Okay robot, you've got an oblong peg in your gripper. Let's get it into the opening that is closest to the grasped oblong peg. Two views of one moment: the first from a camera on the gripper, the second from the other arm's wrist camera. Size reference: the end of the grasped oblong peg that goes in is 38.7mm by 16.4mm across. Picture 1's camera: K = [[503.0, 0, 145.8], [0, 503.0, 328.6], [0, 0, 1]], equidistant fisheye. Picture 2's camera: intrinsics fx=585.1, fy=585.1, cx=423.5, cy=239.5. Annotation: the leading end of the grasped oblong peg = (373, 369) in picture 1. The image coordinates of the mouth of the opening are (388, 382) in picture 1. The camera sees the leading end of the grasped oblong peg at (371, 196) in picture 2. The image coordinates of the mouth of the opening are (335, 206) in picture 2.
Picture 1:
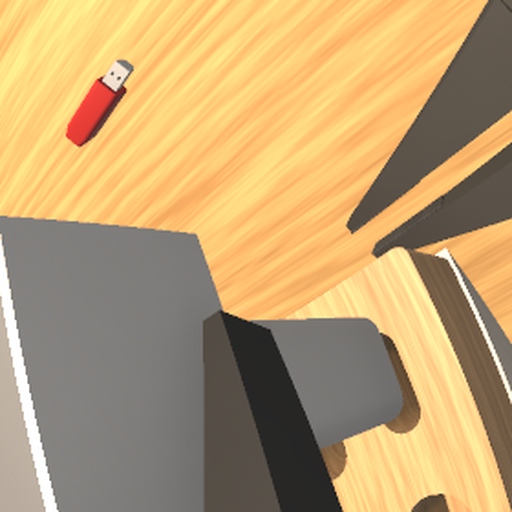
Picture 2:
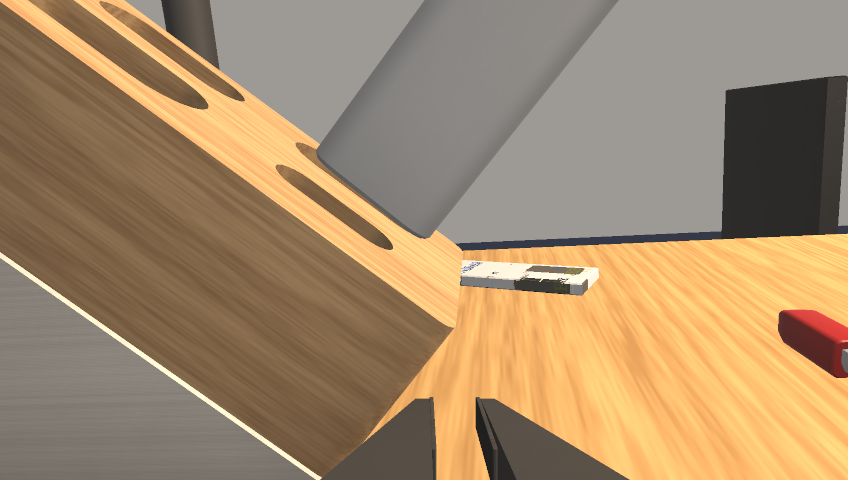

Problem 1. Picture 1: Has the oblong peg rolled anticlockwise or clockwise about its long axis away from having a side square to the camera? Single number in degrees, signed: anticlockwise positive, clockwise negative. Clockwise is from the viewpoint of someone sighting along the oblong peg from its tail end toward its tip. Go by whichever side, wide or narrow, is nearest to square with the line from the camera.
11
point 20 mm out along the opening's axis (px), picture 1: (364, 391)

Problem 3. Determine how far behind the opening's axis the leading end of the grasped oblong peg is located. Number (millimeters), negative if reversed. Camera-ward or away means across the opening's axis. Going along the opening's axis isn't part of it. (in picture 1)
0.5
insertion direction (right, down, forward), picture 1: [0.78, -0.05, 0.62]

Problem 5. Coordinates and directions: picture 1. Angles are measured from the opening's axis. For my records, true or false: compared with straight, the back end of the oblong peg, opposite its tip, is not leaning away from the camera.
False
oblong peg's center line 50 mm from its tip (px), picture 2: (487, 44)
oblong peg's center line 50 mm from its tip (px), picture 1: (289, 386)
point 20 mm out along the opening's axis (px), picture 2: (376, 147)
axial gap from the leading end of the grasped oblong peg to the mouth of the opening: 8.3 mm

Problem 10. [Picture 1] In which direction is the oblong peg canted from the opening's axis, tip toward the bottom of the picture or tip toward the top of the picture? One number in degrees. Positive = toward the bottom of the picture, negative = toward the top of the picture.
1

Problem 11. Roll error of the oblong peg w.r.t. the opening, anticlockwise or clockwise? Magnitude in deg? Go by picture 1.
clockwise, 2°

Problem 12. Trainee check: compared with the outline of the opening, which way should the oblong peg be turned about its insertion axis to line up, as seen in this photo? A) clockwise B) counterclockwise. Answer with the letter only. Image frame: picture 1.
B
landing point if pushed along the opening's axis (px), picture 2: (354, 220)
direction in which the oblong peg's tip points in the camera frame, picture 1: [0.81, -0.03, 0.59]
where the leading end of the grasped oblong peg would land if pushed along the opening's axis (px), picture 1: (383, 366)
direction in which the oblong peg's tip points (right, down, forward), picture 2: [-0.61, 0.77, 0.18]

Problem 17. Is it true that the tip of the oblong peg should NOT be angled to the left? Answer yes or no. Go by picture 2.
yes

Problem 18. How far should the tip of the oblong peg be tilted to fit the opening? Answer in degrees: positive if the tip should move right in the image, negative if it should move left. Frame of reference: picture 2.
+2°

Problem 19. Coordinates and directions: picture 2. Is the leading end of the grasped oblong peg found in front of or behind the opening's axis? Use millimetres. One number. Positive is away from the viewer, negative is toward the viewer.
-0.9

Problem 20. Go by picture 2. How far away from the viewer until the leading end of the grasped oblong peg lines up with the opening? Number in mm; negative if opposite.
0.9
